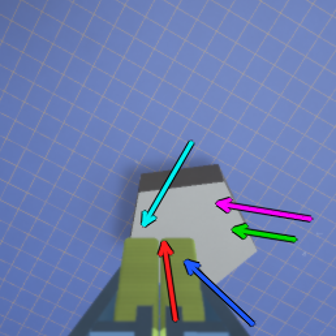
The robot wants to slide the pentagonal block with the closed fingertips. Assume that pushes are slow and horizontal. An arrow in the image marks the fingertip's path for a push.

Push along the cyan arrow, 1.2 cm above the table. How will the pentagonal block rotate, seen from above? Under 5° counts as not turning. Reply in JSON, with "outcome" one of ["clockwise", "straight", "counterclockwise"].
{"outcome": "counterclockwise"}
